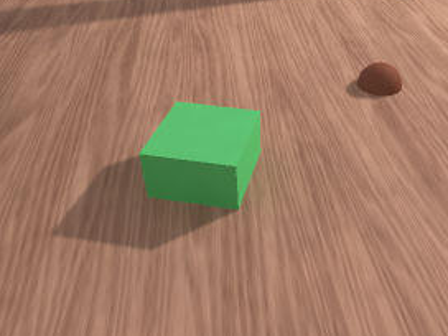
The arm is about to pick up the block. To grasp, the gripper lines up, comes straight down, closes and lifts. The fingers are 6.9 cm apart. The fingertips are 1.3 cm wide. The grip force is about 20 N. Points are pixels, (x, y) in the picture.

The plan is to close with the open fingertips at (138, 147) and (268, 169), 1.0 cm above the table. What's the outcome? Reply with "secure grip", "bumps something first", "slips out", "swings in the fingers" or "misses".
secure grip
